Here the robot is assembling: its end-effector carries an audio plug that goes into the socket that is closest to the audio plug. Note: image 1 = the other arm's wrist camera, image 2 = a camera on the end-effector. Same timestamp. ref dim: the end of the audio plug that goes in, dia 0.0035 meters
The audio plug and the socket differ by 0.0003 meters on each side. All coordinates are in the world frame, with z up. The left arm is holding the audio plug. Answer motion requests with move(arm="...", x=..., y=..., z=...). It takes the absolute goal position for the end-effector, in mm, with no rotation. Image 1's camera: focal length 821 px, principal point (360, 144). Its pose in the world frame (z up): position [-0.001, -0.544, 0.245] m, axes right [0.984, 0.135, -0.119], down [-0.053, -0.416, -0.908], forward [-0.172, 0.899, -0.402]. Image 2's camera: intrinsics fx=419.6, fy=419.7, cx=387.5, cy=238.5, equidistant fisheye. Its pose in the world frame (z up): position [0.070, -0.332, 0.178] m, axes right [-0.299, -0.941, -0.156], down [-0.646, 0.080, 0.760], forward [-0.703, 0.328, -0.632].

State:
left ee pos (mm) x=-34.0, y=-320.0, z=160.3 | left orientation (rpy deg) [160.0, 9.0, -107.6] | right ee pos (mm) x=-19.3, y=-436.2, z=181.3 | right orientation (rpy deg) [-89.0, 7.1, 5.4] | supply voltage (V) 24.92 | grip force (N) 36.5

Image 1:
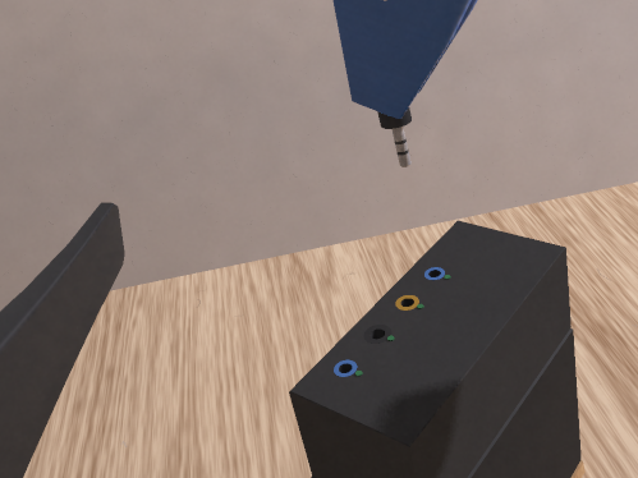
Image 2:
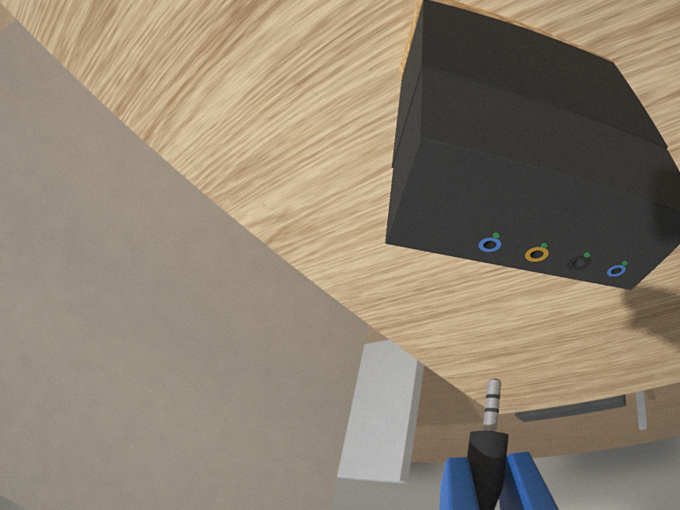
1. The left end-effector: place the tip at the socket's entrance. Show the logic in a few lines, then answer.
Now at x=-34.0, y=-320.0, z=160.3
Move by x=5.3, y=1.5, z=-39.8
x: -34.0 + 5.3 = -28.7
y: -320.0 + 1.5 = -318.5
z: 160.3 - 39.8 = 120.5
Final answer: move(arm="left", x=-28.7, y=-318.5, z=120.5)
